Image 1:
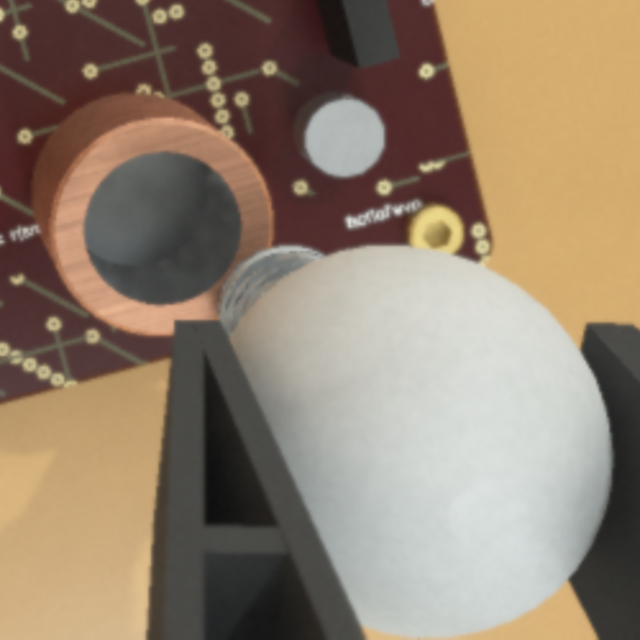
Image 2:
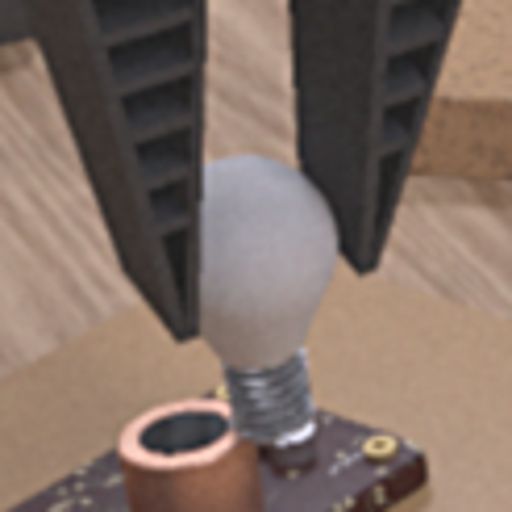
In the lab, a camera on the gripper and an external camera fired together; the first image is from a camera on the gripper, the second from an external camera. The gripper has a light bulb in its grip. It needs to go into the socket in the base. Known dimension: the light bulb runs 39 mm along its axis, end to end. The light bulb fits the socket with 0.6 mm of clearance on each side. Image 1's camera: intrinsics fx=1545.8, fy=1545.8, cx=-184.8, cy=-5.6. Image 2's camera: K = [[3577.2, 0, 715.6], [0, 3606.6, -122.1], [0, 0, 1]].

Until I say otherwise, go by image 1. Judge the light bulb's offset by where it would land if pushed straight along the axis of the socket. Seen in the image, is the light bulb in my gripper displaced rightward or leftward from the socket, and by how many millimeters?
Rightward, 10.5 mm
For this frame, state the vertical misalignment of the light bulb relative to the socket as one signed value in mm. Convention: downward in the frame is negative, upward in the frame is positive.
-7.0 mm
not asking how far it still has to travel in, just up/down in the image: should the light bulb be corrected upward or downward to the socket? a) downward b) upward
b
